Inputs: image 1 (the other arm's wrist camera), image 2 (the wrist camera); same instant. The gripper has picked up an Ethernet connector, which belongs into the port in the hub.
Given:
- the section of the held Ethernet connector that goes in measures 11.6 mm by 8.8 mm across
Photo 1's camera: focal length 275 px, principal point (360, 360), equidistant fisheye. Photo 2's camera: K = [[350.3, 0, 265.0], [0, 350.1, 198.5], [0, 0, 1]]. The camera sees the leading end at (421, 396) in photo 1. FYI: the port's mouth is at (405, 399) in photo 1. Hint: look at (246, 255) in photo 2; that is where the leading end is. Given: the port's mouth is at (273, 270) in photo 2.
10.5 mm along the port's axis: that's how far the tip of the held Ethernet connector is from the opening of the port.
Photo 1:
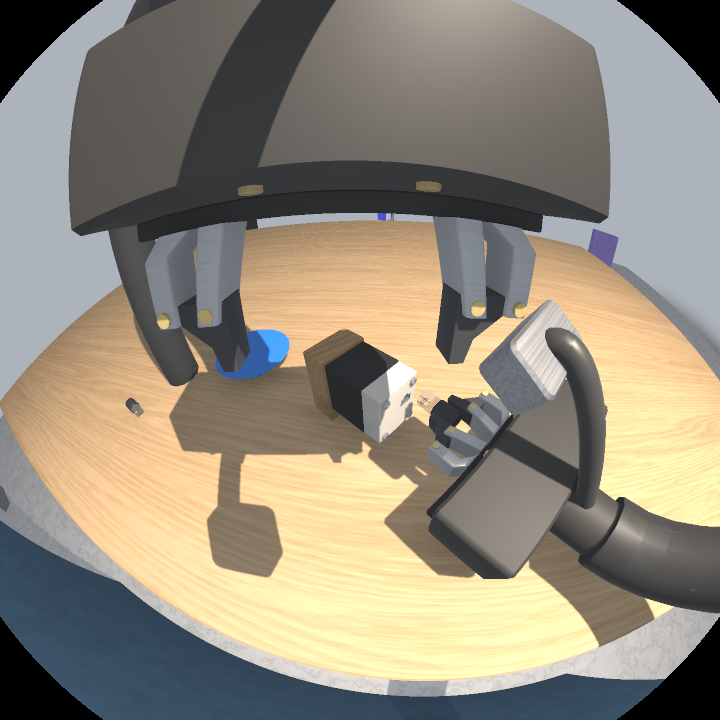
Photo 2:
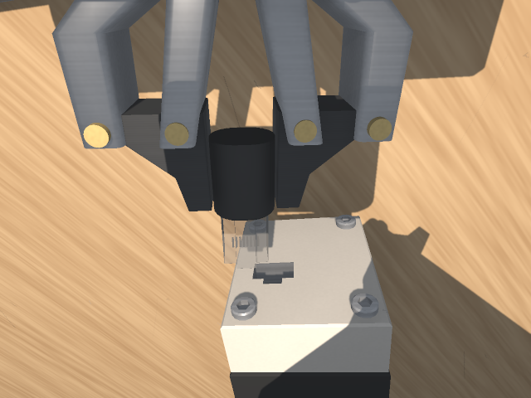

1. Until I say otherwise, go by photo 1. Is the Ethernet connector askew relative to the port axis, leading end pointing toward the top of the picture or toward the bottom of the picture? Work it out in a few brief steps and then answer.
Leading end at (421, 396)
30 mm back along its center line: (452, 419)
If it were straight, that would be at (455, 416)
The difference has a component of 3.7 px toward the bottom of the picture
At about 1.41 px/mm, that's 3.7 / 1.41 = 2.6 mm
Its rear end leans asin(2.6 / 30) = 5° that way, so its leading end points toward the top of the picture
Final answer: up
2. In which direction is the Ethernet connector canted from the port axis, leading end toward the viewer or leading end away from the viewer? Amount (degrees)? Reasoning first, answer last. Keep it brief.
If it were straight, the Ethernet connector would be seen about 71° from end-on
It's seen about 67° from end-on
Its rear end leans 71 - 67 = 4° toward the viewer, so its leading end points away from the viewer
Final answer: 4° away
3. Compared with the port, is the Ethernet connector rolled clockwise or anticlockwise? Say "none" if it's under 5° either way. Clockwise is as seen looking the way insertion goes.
anticlockwise
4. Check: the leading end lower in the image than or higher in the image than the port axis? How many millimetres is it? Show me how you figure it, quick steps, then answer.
Leading end at (421, 396), port at (405, 399)
Gap along the axis ≈ 10.5 mm
Pushed straight in, it lands at (410, 390)
Its miss has a component of 10.9 px toward the top of the picture
Scale that way ≈ 1.3 px/mm
Offset = 10.9 / 1.3 = 8.4 mm
Final answer: 8.4 mm higher
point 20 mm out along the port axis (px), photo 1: (426, 412)
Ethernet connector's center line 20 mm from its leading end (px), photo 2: (243, 190)
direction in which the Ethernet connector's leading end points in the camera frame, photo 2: [0.00, 0.87, 0.49]
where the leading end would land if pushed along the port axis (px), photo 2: (251, 284)
